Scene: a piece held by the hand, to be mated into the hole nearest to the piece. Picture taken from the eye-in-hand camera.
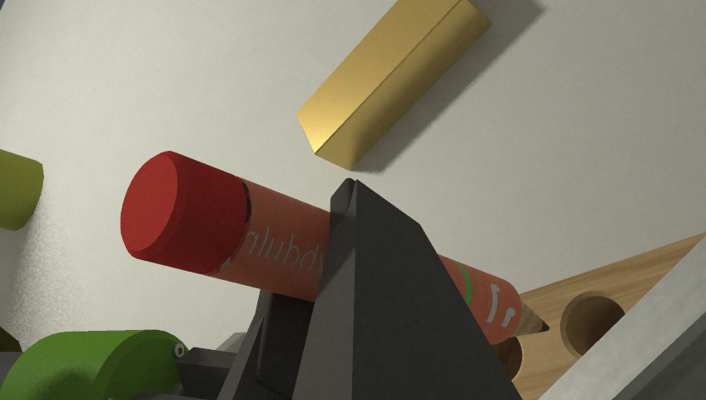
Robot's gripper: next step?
Shift the piece 5 mm up in the image and 2 mm closer to the camera. Then guide it straight in.
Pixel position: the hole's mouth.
[594, 326]
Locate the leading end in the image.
[546, 328]
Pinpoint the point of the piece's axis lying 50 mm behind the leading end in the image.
[441, 294]
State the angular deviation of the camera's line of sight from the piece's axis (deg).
27.3°
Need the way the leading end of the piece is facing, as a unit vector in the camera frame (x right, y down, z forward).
[0.66, 0.28, 0.70]
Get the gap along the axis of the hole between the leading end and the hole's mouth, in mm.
22 mm
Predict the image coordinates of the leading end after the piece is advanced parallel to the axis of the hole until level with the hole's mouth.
[582, 339]
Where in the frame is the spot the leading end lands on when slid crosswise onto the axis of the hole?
[559, 314]
